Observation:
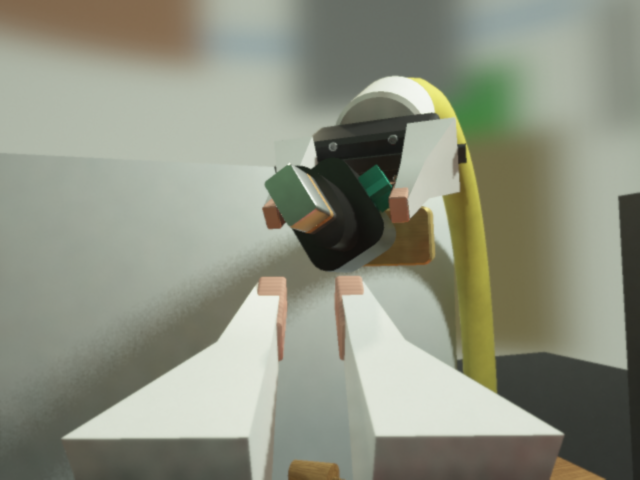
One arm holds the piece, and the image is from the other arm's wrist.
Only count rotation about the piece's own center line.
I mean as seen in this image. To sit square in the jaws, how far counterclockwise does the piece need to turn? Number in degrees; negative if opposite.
-32
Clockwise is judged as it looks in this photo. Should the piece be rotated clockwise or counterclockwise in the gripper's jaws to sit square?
Clockwise
